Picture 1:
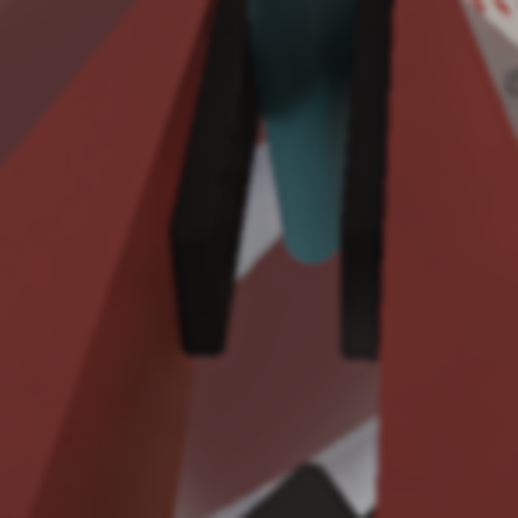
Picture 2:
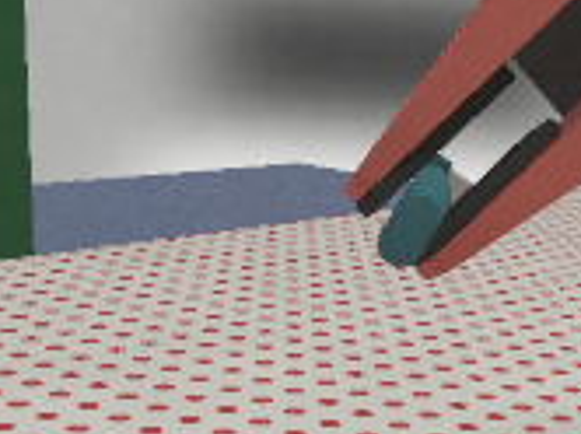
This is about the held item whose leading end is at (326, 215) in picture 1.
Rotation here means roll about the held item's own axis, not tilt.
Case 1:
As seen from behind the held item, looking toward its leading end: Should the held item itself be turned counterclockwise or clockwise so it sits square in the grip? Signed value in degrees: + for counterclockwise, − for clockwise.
+15
